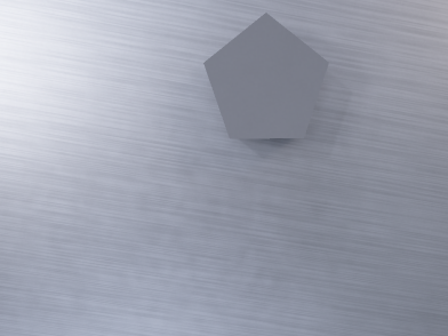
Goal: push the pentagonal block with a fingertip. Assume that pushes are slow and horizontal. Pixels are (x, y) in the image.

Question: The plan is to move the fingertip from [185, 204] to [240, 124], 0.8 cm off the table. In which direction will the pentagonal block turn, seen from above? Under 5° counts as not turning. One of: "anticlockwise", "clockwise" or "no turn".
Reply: no turn
